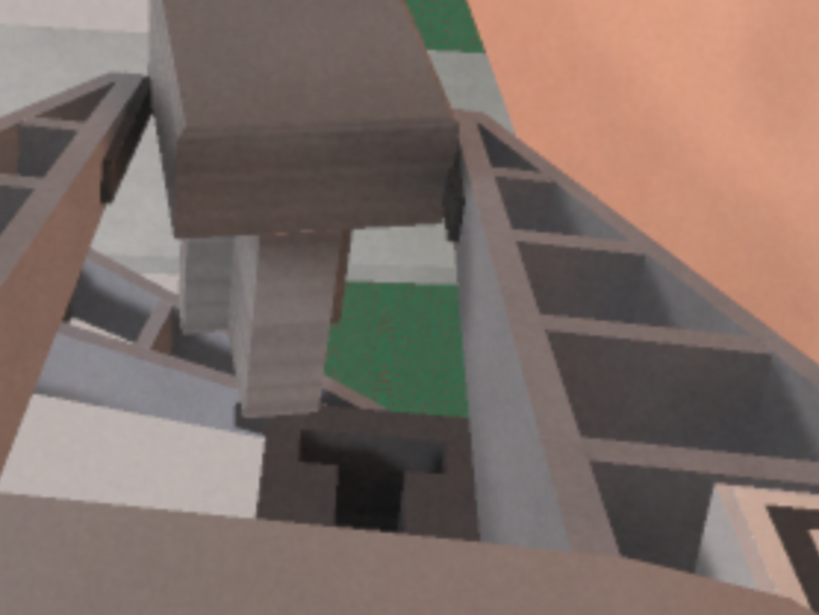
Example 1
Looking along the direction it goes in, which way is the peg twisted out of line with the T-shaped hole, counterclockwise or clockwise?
It's twisted 14.4° counterclockwise out of line.
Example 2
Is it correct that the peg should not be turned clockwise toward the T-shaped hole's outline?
No
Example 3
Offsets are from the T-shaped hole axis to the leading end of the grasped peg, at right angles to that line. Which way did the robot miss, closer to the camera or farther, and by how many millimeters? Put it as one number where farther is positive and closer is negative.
-1.9 mm
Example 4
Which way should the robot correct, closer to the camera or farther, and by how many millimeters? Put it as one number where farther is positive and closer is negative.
+1.9 mm
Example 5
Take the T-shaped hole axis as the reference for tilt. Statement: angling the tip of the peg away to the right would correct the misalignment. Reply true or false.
true
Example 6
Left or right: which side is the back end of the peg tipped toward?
Right
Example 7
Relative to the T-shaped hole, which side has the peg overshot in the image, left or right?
Left
